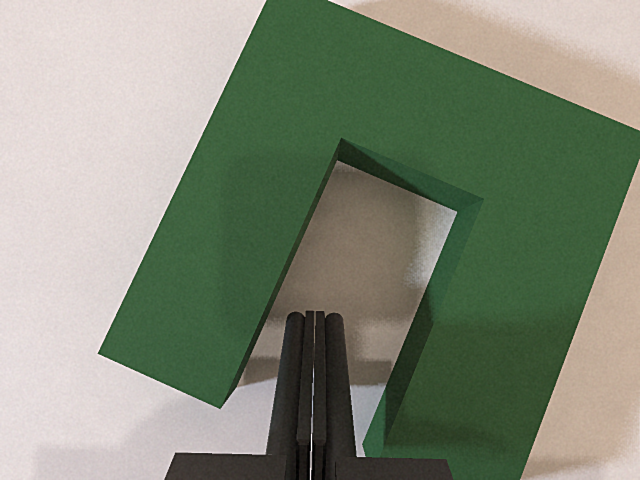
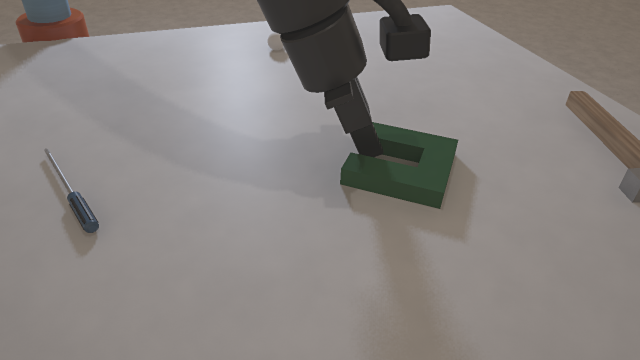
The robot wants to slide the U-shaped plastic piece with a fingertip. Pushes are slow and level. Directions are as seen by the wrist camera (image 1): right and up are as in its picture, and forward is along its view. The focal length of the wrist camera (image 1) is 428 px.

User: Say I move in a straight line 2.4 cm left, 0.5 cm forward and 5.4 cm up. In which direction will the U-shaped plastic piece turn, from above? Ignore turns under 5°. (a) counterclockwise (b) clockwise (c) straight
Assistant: b

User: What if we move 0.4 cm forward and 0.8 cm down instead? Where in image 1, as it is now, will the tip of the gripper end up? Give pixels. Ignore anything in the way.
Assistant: (314, 379)

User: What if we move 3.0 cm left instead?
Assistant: (184, 352)

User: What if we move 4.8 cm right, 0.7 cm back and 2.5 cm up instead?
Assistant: (536, 245)
